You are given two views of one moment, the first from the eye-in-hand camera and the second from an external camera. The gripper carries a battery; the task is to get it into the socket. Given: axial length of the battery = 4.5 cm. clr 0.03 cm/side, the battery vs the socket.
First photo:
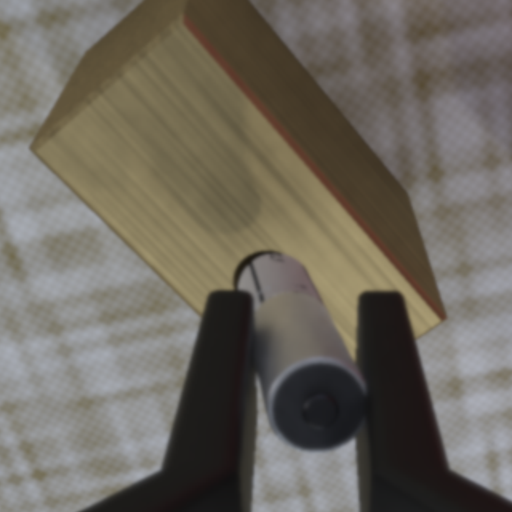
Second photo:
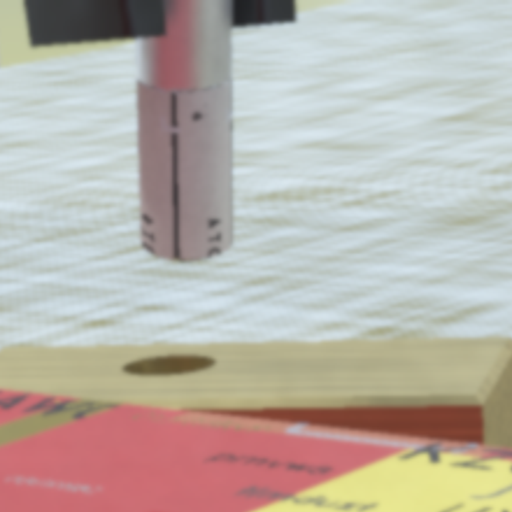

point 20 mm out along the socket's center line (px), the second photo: (156, 193)
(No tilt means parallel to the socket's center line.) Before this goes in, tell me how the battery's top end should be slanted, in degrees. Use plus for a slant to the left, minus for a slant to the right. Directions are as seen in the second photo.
+3°
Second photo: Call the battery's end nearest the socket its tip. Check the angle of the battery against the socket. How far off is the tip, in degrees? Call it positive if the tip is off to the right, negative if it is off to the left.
-3°
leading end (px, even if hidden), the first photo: (275, 288)
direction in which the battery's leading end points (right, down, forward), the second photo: [0.02, 0.85, 0.53]
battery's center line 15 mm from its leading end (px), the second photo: (184, 116)
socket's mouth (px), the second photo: (168, 365)
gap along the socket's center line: 0.0149 m
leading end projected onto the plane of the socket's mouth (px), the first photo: (274, 242)
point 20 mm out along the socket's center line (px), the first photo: (267, 347)
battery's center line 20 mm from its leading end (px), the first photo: (291, 332)
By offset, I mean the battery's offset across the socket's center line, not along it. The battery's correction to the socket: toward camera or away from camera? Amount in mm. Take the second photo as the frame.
Away from camera, 6.2 mm.
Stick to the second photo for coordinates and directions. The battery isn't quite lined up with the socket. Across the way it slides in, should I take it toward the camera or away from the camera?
away
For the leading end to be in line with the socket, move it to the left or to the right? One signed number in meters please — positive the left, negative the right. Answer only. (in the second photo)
0.0030
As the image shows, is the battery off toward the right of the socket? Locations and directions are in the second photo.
Yes
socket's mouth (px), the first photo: (267, 281)
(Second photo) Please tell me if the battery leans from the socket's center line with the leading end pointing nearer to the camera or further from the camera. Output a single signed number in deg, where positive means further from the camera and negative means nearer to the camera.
13
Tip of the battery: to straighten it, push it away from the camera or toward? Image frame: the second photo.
Toward
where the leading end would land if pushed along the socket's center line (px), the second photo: (196, 374)
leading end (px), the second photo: (186, 244)
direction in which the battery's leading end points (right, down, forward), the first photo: [-0.14, -0.30, 0.94]
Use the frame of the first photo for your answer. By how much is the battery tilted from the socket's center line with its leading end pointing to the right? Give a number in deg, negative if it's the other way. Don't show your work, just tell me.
-5
